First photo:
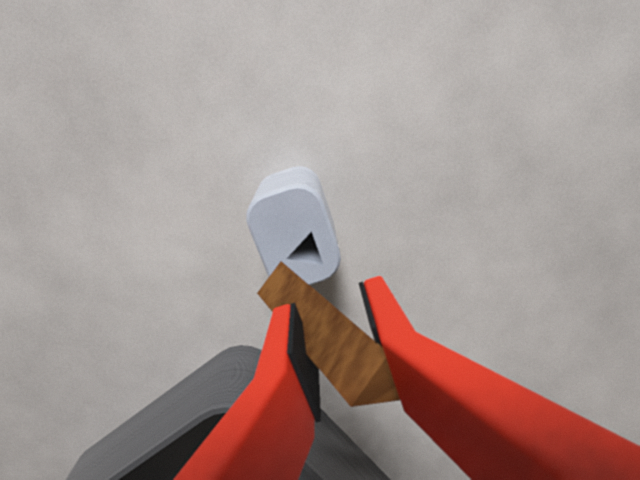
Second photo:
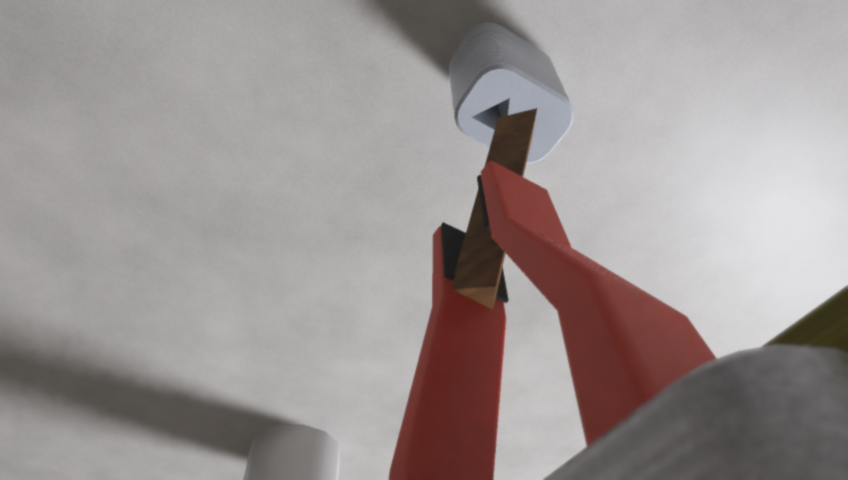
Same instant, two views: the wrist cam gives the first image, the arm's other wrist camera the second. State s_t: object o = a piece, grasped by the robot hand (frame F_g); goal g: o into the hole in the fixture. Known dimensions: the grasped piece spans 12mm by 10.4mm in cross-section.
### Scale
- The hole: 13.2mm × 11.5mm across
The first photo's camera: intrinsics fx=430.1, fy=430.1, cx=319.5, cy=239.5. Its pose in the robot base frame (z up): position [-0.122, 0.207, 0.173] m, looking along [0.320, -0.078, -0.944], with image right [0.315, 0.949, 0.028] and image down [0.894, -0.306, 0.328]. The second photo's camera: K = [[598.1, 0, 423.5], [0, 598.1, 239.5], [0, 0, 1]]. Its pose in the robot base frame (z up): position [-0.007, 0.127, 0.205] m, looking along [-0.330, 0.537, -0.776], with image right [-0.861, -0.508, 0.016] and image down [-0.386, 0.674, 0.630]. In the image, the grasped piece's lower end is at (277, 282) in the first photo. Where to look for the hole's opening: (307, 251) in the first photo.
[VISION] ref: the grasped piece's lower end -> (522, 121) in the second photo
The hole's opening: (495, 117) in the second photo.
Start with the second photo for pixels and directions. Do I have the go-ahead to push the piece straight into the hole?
No. Swing the piece's rear end 21 deg to the right and 12 deg nearer to the camera, pivoting on its tip. Shift the piece 7.2 mm to the left and 6.2 mm further from the camera. Then guide it straight in.
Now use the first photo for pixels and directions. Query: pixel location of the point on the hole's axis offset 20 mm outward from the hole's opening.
(307, 275)
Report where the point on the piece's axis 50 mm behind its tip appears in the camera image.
(362, 367)
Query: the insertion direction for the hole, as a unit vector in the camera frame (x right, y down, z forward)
[-0.03, -0.33, 0.94]
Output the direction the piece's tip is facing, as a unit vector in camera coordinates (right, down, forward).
[-0.43, -0.26, 0.87]
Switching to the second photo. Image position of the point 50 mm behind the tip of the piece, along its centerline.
(485, 270)
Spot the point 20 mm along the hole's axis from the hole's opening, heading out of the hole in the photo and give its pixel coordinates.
(503, 150)
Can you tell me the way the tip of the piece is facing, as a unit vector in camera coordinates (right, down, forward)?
[0.26, -0.81, 0.53]
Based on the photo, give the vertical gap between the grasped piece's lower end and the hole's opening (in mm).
18.2 mm
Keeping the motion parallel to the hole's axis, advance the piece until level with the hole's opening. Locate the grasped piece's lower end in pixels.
(513, 93)
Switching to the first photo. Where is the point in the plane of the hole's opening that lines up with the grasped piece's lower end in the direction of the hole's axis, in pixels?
(280, 260)
